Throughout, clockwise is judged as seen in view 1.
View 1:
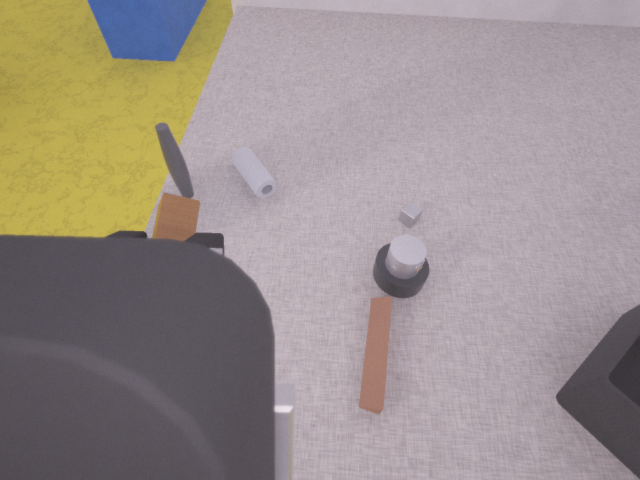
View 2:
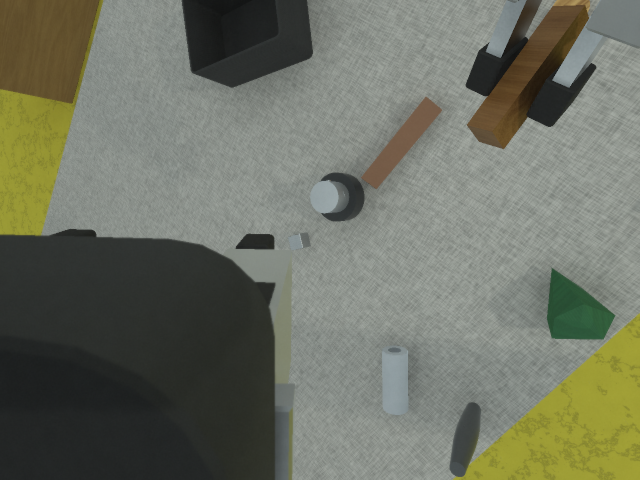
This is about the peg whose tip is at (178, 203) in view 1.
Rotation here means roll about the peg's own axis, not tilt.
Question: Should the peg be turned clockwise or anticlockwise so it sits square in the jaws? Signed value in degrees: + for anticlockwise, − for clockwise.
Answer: 29

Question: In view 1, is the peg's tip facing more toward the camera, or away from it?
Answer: Away

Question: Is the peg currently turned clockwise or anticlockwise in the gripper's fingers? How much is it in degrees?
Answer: 29° clockwise
